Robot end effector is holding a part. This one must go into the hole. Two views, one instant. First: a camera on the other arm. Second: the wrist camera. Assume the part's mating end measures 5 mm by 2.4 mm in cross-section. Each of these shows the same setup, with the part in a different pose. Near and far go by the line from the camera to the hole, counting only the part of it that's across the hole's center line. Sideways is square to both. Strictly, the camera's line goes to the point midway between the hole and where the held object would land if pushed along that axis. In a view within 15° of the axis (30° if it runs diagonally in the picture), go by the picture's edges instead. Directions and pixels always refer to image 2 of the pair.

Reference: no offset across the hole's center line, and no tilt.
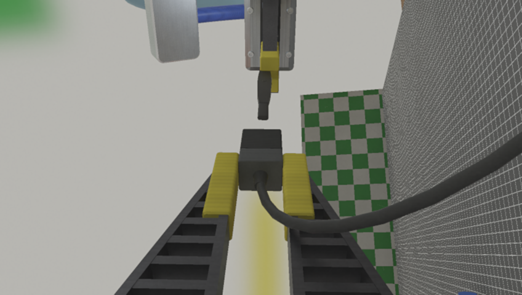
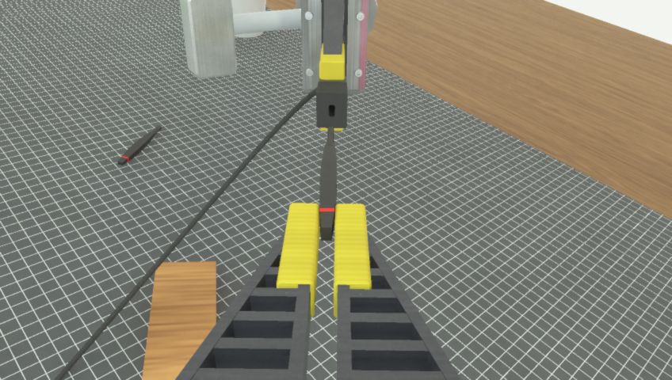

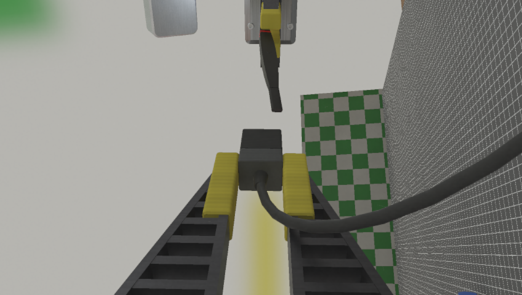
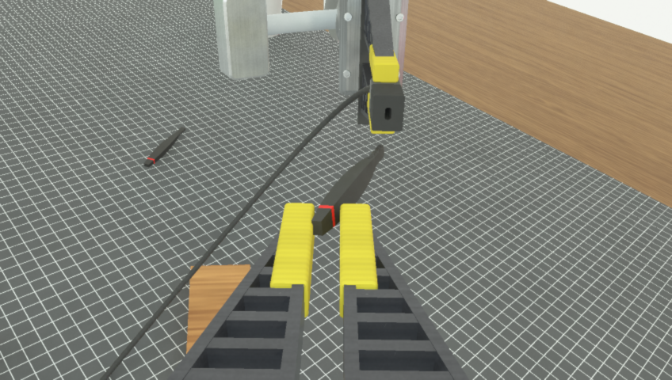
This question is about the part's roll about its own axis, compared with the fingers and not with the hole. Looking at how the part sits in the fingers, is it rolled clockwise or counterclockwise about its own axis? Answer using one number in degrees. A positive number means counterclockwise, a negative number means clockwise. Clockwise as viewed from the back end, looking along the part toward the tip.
6
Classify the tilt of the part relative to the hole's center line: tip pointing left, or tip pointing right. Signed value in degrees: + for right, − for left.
16
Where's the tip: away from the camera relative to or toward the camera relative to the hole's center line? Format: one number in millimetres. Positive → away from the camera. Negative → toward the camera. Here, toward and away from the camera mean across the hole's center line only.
5.2
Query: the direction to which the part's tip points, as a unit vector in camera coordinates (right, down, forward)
[0.32, -0.36, 0.88]

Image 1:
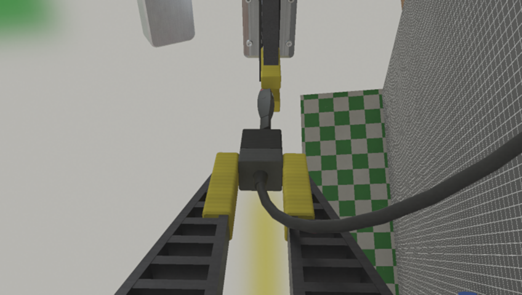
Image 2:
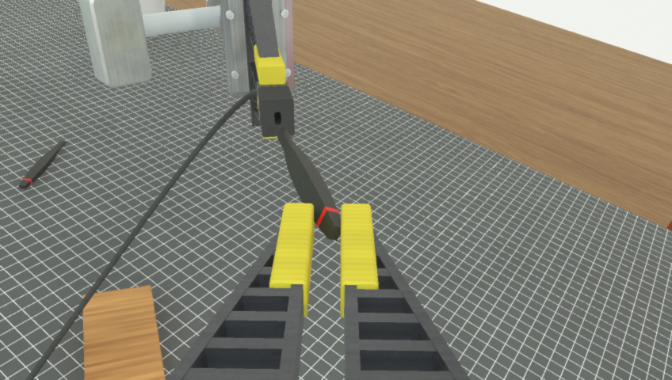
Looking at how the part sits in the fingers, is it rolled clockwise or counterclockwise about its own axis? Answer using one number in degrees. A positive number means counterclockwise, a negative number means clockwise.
-25
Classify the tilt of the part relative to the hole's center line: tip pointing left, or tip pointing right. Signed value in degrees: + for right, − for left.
-6
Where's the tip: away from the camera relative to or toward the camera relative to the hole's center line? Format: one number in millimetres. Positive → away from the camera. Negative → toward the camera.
1.3
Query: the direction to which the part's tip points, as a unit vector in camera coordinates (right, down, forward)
[-0.29, -0.47, 0.83]

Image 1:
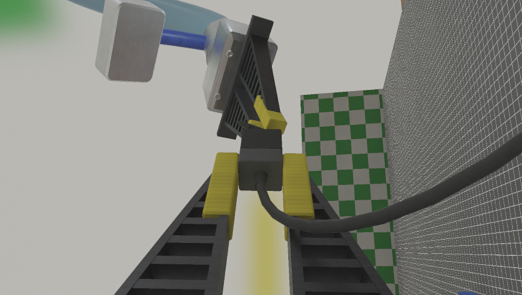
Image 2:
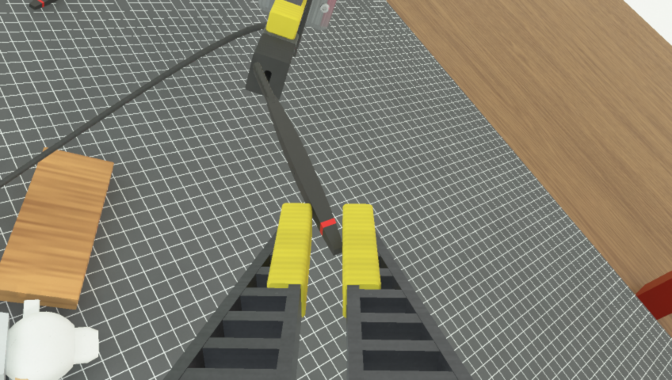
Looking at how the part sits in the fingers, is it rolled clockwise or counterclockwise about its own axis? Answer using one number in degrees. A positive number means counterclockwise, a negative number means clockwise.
-3
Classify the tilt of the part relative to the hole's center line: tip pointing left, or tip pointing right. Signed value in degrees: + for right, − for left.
-33
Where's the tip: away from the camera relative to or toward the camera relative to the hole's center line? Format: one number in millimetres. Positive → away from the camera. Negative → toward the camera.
-7.4
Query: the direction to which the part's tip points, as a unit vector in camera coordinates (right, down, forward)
[-0.39, -0.82, 0.43]

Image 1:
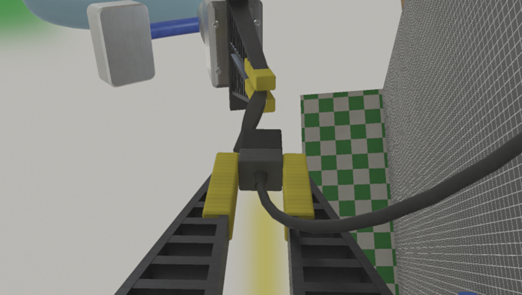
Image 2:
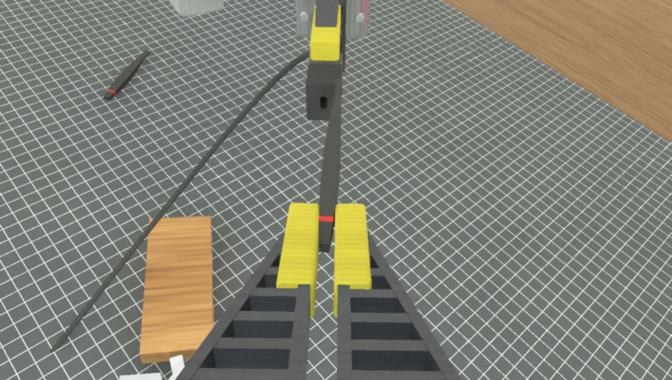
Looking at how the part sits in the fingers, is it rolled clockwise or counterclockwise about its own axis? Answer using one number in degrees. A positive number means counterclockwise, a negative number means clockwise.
0
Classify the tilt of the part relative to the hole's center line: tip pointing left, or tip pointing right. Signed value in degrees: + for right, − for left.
2
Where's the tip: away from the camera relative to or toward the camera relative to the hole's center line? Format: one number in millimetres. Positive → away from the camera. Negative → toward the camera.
-9.9
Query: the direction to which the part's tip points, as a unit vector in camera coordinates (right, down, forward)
[0.06, -0.76, 0.64]
